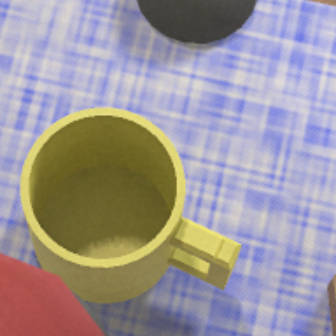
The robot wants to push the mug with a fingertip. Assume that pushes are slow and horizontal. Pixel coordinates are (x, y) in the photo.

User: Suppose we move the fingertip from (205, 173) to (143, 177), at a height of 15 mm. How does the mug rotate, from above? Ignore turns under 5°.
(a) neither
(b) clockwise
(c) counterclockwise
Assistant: c
